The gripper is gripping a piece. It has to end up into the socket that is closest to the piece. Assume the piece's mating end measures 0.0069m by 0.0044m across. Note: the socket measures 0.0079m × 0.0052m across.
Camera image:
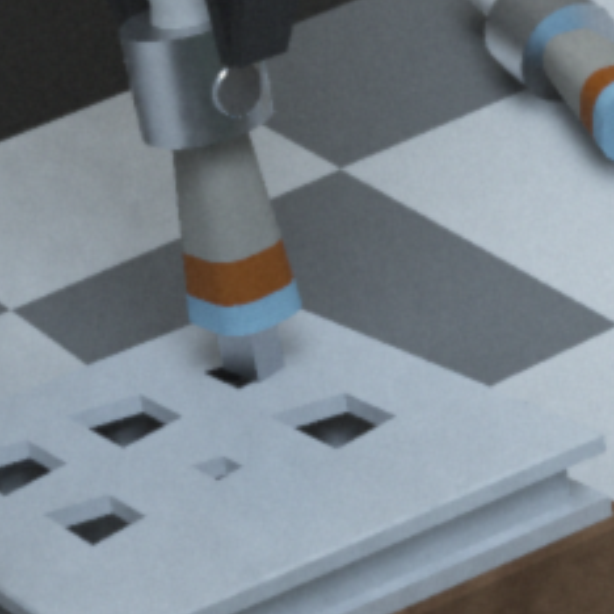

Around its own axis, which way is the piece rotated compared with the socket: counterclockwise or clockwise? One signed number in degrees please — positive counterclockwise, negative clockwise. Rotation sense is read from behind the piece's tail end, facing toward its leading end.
3.7
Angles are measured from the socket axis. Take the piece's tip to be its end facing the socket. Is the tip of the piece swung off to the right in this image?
Yes.
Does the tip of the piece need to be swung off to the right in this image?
No.
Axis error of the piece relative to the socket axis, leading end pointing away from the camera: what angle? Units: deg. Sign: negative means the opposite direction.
1.3
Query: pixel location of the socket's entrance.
(239, 373)
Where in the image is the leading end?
(256, 369)
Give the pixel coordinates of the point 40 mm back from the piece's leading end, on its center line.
(189, 34)
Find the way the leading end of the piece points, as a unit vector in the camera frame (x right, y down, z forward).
[0.25, 0.85, 0.47]
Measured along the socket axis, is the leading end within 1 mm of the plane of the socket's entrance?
yes
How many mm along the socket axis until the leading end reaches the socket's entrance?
0 mm
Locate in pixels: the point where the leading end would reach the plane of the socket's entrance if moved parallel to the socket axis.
(257, 371)
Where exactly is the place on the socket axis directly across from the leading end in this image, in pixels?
(239, 371)
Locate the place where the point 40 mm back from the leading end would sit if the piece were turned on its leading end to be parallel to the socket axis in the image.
(200, 30)
